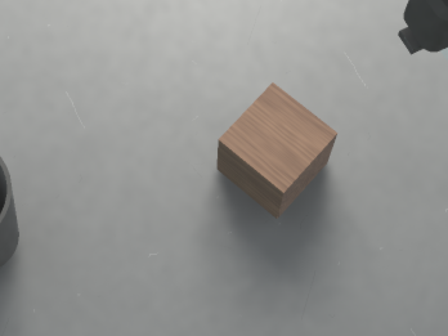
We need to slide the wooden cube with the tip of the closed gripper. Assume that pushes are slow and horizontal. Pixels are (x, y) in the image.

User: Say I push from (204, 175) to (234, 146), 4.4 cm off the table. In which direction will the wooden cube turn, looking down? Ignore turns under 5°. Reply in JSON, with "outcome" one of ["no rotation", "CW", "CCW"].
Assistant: {"outcome": "CW"}
